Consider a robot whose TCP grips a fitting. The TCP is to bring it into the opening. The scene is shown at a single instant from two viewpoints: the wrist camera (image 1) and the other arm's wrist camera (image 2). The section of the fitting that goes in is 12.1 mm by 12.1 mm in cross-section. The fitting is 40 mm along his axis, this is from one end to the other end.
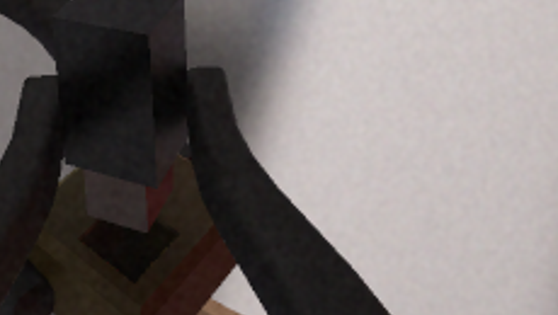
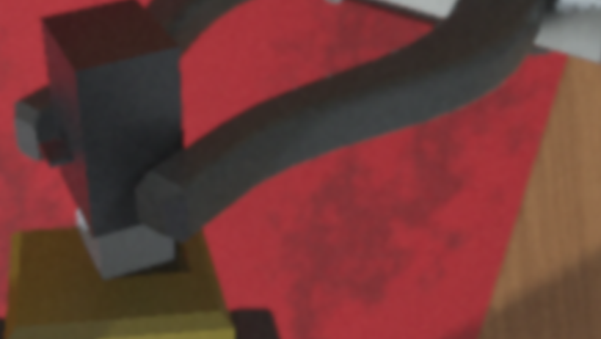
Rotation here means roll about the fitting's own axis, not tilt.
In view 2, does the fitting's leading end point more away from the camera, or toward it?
Away
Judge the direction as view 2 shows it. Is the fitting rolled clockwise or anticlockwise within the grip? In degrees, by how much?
Clockwise, 26°
